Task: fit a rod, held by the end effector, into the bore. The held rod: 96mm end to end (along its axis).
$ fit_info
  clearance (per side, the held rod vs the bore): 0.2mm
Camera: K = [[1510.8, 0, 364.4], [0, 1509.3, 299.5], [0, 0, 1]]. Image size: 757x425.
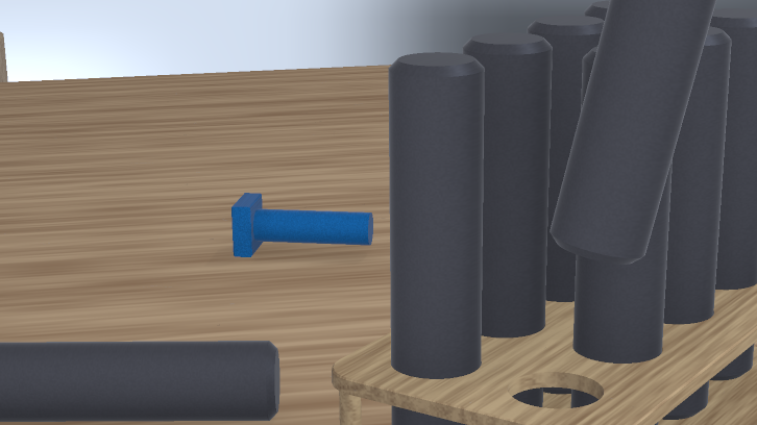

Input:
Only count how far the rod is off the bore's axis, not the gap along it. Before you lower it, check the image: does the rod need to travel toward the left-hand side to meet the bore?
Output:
Yes

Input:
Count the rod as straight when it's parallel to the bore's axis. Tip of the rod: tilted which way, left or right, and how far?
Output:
13° to the left

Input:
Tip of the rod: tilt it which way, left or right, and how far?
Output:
13° to the right

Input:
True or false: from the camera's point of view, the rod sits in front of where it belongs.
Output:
False

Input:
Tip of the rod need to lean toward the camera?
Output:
No
